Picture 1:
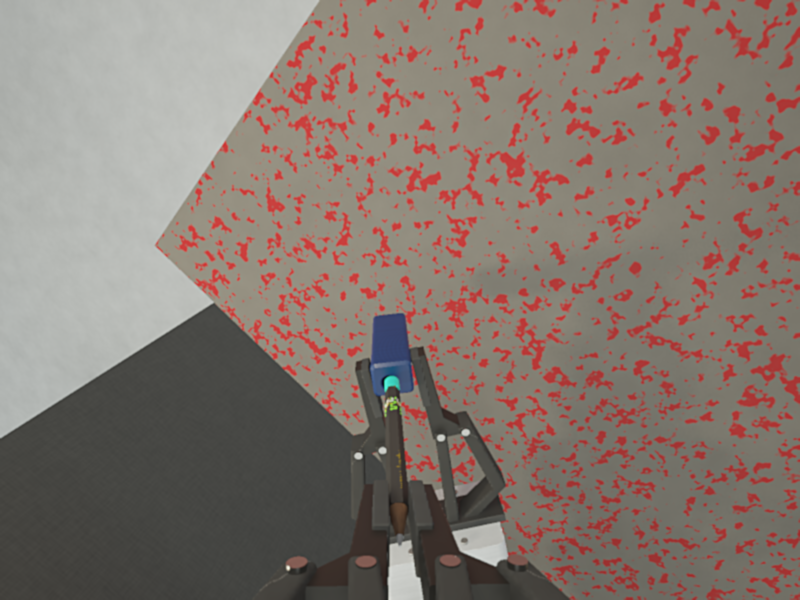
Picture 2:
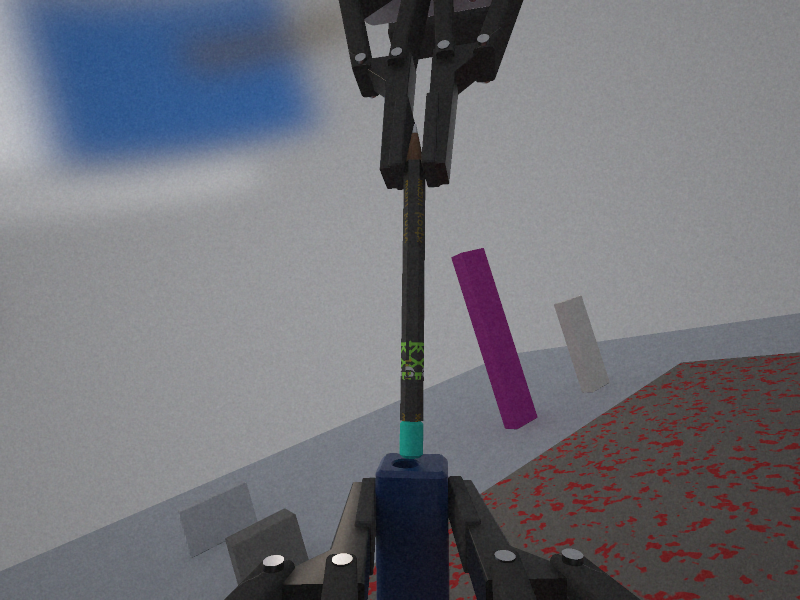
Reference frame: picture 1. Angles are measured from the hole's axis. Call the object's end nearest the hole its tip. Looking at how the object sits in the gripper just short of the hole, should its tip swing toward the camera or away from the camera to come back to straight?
Its tip should swing 7° toward the camera.
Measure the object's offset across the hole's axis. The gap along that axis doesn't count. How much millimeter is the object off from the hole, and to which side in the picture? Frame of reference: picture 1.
1.6 mm to the right
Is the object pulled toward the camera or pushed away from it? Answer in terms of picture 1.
pulled
